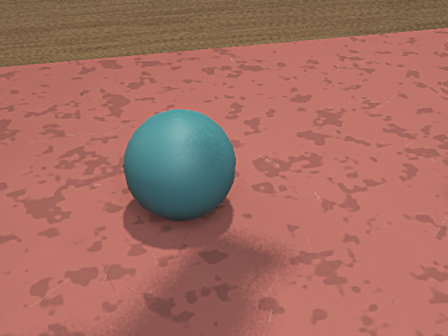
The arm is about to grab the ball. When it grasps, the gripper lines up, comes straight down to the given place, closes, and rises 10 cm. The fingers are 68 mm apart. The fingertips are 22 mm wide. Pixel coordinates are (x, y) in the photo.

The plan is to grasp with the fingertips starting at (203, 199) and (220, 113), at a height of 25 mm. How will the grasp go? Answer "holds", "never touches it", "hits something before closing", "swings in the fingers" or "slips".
holds
